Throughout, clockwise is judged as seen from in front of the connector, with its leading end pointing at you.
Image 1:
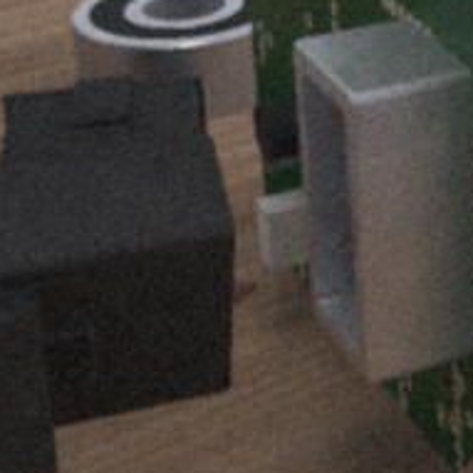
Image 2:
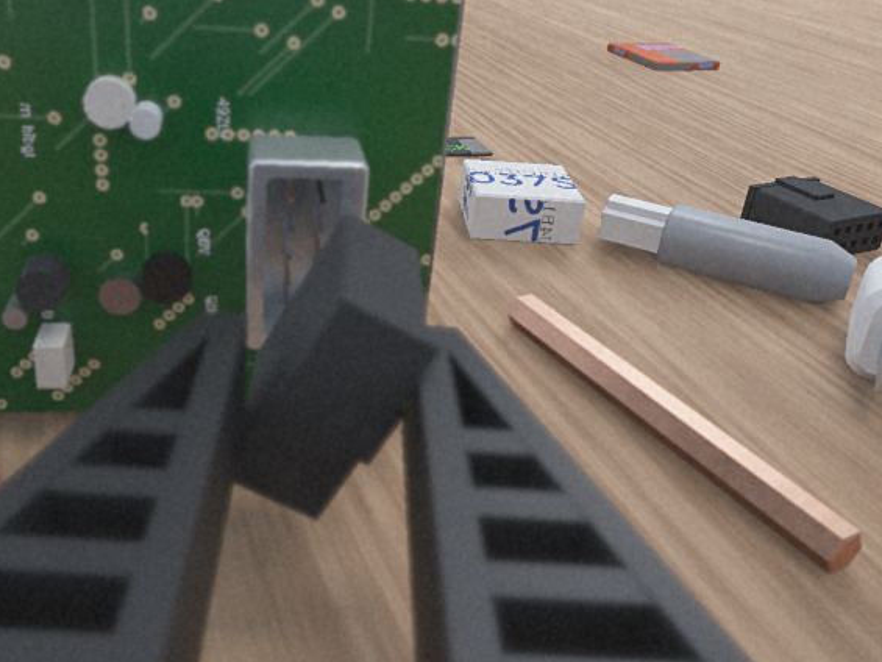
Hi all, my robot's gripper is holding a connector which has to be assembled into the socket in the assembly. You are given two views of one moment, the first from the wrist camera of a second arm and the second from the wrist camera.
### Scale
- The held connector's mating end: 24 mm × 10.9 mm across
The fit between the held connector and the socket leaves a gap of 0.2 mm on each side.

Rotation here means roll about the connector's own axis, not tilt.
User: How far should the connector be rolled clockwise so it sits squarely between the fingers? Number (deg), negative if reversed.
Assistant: +26
